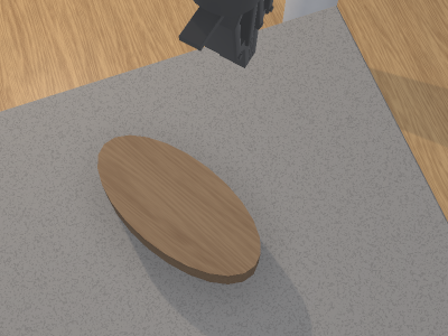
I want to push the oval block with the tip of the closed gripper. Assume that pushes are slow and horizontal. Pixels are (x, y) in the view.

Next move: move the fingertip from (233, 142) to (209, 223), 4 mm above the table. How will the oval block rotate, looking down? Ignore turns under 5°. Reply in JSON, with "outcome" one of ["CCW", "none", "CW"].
{"outcome": "CW"}
